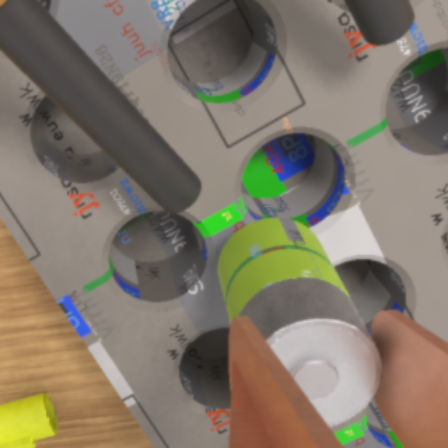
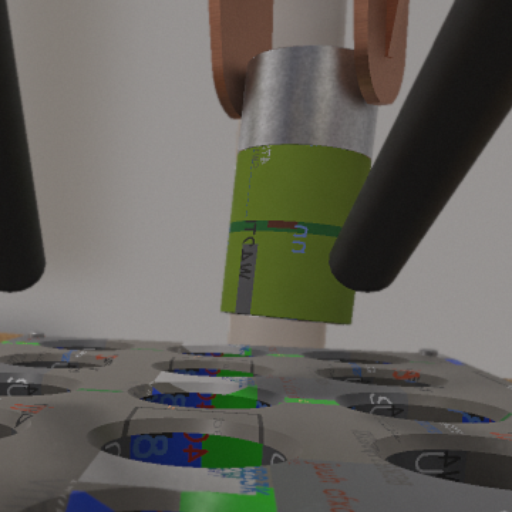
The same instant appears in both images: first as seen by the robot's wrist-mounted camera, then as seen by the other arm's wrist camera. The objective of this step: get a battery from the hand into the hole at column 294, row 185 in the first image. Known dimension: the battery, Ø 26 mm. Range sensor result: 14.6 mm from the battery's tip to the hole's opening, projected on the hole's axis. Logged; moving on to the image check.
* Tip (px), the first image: [270, 265]
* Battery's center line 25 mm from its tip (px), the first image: [289, 314]
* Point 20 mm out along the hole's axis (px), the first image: [314, 209]
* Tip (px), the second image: [284, 319]
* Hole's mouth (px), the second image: [205, 394]
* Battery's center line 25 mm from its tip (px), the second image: [298, 194]
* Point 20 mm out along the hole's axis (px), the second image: [209, 291]
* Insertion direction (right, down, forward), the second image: [-0.03, 0.99, 0.12]
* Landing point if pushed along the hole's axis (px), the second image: [280, 390]
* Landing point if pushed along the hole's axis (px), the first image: [259, 245]
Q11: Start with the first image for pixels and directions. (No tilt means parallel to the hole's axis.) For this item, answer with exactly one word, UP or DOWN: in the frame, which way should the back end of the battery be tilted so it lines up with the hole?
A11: UP
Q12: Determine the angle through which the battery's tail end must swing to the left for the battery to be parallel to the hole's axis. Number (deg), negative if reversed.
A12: -1
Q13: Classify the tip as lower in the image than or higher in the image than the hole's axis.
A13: Lower
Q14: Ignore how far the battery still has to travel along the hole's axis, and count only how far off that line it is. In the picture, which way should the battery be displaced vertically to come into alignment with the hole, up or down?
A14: Up
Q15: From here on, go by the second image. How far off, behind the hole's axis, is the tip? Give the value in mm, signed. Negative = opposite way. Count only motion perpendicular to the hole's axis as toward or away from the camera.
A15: 10
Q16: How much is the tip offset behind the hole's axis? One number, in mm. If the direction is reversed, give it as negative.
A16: 10
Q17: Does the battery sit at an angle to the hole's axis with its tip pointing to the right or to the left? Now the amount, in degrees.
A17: 3° left
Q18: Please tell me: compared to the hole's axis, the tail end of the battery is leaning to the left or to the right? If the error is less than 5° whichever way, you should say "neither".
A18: neither
